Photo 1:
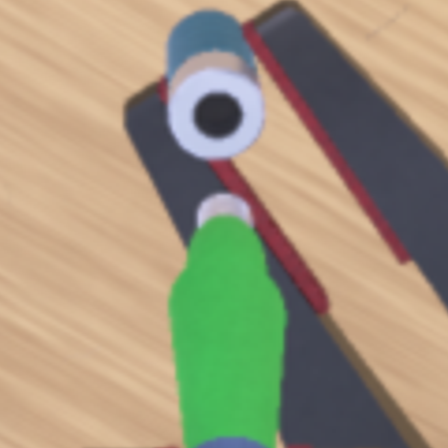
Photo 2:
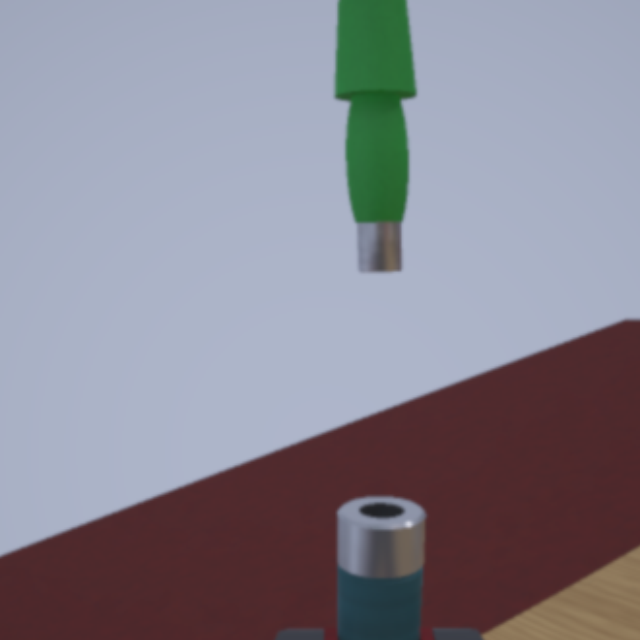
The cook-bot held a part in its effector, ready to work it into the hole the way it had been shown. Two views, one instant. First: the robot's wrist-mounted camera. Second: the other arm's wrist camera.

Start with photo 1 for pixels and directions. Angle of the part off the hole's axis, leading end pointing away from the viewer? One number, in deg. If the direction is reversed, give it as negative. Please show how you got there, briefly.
Leading end at x=224, y=217
30 mm back along its center line: x=228, y=372
If it were straight, that would be at x=243, y=372
The difference has a component of 2.7 px toward the viewer
At about 11.67 px/mm, that's 2.7 / 11.67 = 0.2 mm
Its tail end leans asin(0.2 / 30) = 0° that way
Answer: 0
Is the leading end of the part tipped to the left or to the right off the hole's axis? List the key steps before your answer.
Leading end at x=224, y=217
30 mm back along its center line: x=228, y=372
If it were straight, that would be at x=243, y=372
The difference has a component of 15.1 px to the left
At about 13.3 px/mm, that's 15.1 / 13.3 = 1.1 mm
Its tail end leans asin(1.1 / 30) = 2° that way, so its leading end points to the right
Answer: Right
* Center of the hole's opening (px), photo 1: x=217, y=115
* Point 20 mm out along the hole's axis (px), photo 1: x=227, y=185
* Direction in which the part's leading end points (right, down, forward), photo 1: [0.03, -0.33, 0.94]
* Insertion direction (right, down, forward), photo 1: [0.00, -0.34, 0.94]
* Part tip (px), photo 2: x=380, y=271
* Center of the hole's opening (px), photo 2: x=381, y=510
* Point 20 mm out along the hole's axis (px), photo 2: x=384, y=342
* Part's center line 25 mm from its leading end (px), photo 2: x=374, y=48
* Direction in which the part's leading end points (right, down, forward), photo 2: [0.03, 0.97, 0.26]
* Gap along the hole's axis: 27.9 mm
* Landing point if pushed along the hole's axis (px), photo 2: x=376, y=509
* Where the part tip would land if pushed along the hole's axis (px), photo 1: x=211, y=115
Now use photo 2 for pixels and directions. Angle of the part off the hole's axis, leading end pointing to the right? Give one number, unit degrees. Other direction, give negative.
2
